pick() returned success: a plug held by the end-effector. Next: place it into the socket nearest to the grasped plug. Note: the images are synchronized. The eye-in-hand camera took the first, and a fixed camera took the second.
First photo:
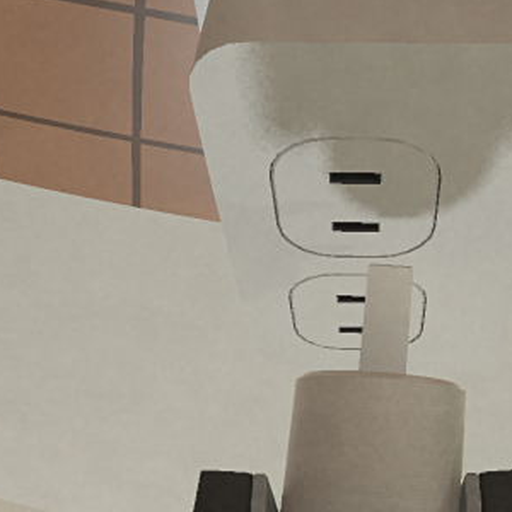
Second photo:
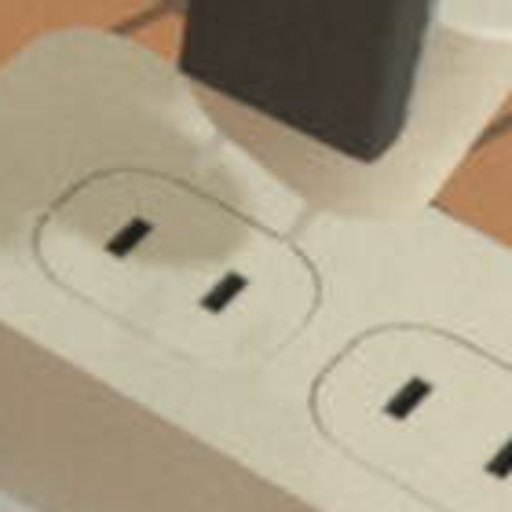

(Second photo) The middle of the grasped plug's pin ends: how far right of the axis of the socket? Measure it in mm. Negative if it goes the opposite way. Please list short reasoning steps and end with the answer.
Tip at (254,194), socket at (176,264)
Gap along the axis ≈ 10.3 mm
Pushed straight in, it lands at (236,261)
Its miss has a component of 56.7 px right
Scale that way ≈ 9.0 px/mm
Offset = 56.7 / 9.0 = 6.3 mm
Answer: +6.3
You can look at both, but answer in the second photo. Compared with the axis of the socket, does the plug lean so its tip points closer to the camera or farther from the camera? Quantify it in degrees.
9 deg farther
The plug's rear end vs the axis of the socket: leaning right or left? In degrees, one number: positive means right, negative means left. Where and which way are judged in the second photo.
+12
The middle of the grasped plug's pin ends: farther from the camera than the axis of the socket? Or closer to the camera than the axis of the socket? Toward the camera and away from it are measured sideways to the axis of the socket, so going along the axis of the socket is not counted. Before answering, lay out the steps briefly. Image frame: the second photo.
The second photo: tip at (254,194), socket at (176,264)
The first photo: tip at (390,277), socket at (355,203)
Let g be the gap along the axis, d the offset away from the second photo's camera, and s the offset to the right in the second photo
s ≈ 6.3 mm
In the second photo it looks 9.8 mm out along the axis: 0.74 g + 0.67 d - 0.01 s = 9.8
In the first photo it looks 11.0 mm out along the axis: 0.81 g - 0.23 d + 0.54 s = 11.0
Solving: g = 10.3 mm, d = 3.3 mm
Answer: farther
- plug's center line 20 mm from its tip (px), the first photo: (379,409)
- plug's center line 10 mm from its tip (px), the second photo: (288,144)
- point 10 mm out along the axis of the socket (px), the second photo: (193,200)
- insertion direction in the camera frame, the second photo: [-0.09, 0.75, 0.65]
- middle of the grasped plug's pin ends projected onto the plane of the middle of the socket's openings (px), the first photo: (390,221)
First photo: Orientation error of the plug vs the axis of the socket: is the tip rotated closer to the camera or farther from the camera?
closer
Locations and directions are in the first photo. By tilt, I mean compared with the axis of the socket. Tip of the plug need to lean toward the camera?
No
